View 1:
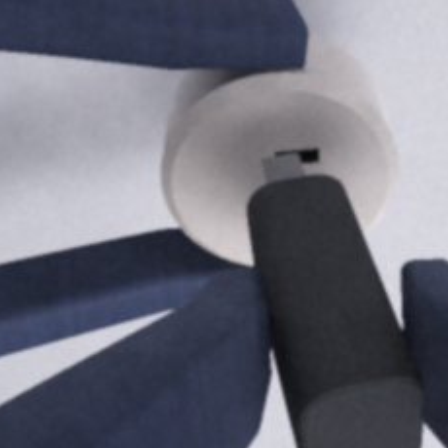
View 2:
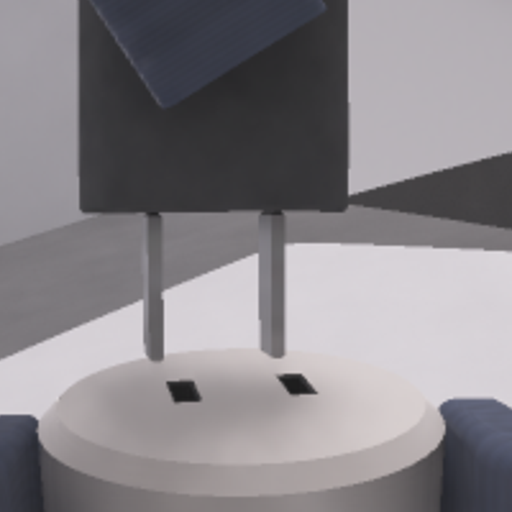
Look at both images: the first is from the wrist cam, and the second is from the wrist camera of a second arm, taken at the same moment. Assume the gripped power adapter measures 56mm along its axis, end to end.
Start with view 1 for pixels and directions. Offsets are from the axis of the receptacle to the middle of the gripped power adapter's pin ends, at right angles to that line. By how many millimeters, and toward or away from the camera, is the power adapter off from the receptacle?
3.5 mm toward the camera.
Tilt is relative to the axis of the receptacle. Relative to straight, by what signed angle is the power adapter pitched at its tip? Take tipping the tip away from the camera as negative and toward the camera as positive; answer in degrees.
+2°
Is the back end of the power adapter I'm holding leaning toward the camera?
No.
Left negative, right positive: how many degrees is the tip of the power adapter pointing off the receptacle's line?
-8°
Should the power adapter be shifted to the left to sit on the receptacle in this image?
No
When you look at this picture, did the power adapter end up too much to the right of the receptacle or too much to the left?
left
